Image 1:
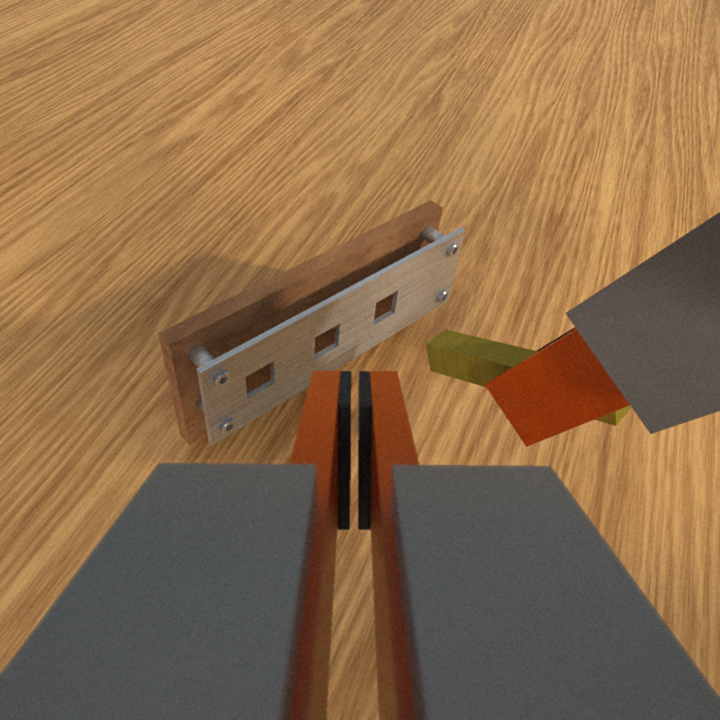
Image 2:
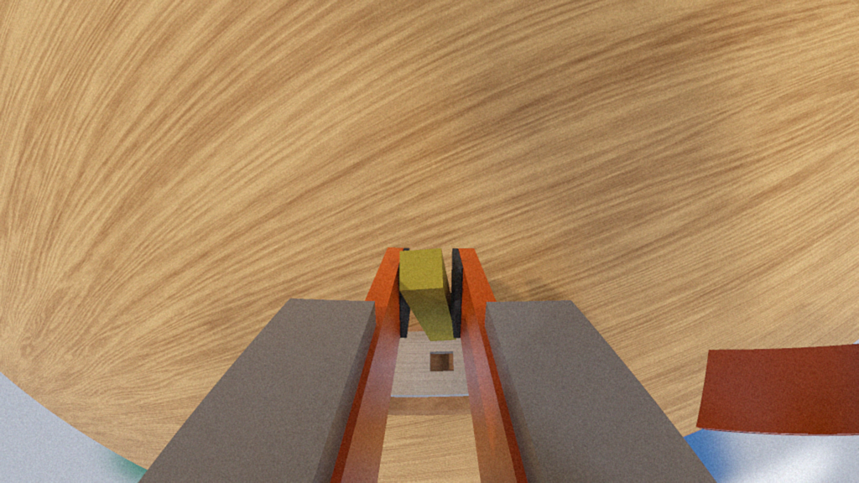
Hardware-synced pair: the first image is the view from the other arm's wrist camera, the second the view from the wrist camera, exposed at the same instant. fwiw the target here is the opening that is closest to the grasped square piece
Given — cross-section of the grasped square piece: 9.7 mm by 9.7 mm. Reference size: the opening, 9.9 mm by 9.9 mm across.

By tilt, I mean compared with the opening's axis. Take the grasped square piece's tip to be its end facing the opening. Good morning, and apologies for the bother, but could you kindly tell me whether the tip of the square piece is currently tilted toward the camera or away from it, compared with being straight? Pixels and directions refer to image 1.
Away

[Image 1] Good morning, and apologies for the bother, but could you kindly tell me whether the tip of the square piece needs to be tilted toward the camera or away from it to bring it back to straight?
Toward

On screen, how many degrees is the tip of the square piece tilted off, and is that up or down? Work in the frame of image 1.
18°, down
